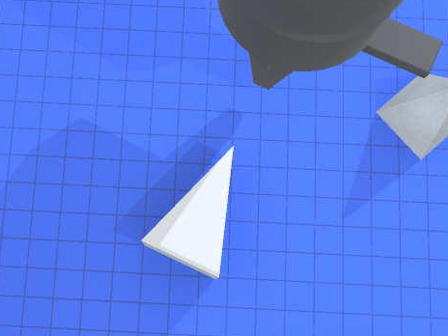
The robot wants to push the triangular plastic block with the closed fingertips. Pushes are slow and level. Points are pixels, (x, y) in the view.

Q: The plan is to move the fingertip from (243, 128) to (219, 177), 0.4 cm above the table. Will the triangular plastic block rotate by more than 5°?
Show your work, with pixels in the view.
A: In the view, it goes mostly down.
The center of mass is at (197, 223).
The push's line passes through the center of mass.
Pushing down, through the center of mass, slides it with almost no turn.
Answer: No
